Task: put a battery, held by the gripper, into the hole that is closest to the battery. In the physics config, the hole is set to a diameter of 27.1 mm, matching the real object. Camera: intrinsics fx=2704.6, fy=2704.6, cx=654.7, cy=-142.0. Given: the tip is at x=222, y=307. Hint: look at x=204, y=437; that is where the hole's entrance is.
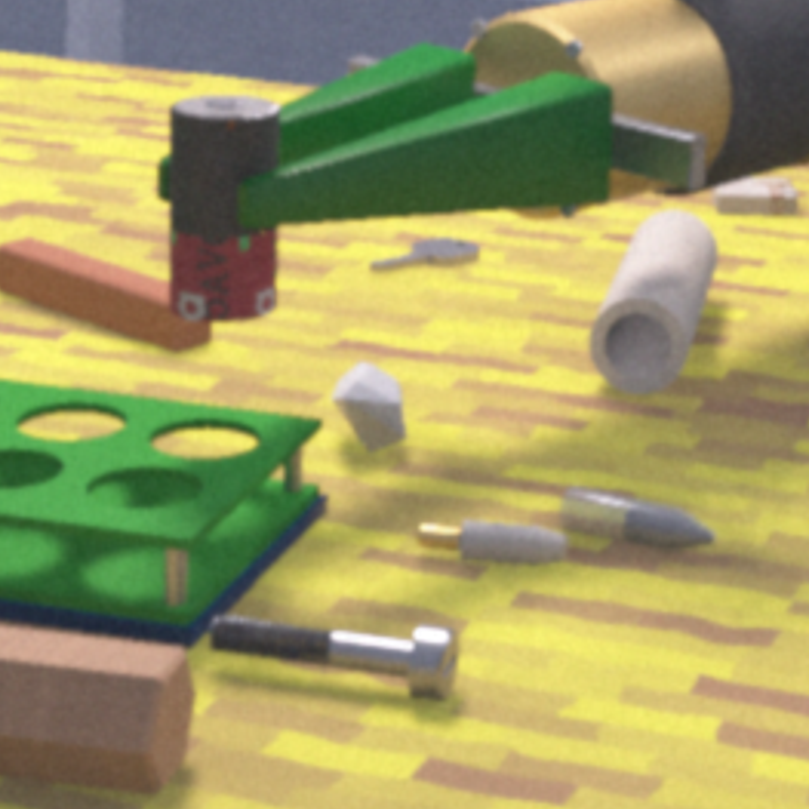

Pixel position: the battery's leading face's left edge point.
x=168, y=308
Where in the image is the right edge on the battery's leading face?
x=277, y=307
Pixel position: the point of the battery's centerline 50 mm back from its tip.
x=224, y=105
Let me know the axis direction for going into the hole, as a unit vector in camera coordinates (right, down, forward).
[-0.04, 0.99, 0.13]
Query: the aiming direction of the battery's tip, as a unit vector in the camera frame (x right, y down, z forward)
[-0.03, 0.99, 0.13]
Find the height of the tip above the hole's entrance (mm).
34.1 mm
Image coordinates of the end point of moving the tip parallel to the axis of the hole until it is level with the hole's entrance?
x=220, y=443
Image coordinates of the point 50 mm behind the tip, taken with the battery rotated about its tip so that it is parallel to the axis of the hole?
x=227, y=105
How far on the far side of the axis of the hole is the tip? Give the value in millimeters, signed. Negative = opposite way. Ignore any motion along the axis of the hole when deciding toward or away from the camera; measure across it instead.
-4.4
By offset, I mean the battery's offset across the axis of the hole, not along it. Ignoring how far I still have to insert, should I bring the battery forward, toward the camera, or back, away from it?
I should bring it back.
